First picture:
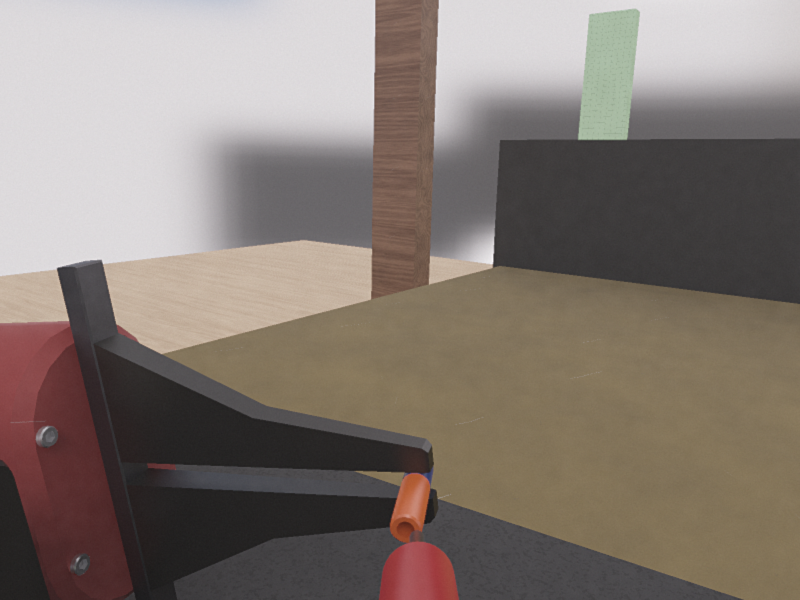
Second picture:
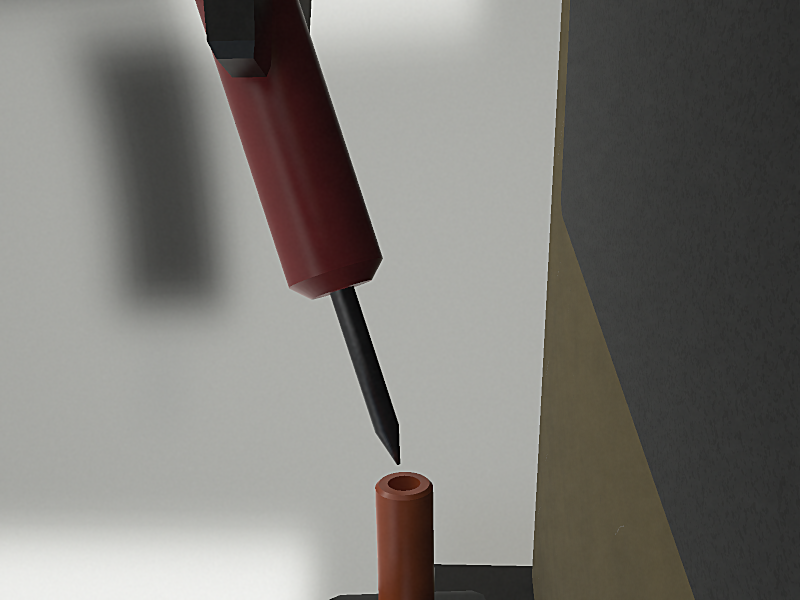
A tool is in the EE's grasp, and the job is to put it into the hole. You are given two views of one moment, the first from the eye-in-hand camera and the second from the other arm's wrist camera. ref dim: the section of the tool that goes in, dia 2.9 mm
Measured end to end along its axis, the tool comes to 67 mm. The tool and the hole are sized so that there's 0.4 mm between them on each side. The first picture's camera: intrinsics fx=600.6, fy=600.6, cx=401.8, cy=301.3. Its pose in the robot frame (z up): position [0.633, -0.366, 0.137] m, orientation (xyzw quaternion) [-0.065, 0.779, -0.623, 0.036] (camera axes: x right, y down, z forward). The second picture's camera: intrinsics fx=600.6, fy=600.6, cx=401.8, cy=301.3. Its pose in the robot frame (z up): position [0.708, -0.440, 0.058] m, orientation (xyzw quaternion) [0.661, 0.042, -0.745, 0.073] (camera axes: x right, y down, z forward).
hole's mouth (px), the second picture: (404, 483)
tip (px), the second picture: (398, 464)

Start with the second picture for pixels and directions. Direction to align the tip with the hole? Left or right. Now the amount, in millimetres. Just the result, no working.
right, 0.6 mm
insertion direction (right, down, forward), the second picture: [0.02, 0.99, 0.16]
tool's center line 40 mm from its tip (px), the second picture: (290, 133)

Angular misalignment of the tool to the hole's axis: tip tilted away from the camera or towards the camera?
towards
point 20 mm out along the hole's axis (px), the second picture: (400, 306)
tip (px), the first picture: (417, 530)
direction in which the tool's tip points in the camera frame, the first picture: [0.02, 0.06, 1.00]
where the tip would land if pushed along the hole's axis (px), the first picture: (417, 527)
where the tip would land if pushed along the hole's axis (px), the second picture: (398, 473)

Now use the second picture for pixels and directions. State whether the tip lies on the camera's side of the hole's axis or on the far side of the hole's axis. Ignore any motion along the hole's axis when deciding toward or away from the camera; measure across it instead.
far side

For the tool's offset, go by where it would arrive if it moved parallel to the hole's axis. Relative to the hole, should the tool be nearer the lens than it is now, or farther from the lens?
Nearer

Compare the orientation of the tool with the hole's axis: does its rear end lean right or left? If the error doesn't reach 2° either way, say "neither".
left

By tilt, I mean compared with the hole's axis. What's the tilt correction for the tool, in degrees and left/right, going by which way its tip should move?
17° left
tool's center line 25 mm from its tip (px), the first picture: (418, 583)
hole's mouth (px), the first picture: (405, 529)
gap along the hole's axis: 1.1 mm

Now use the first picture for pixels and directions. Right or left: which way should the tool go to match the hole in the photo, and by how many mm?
Left, 2.2 mm
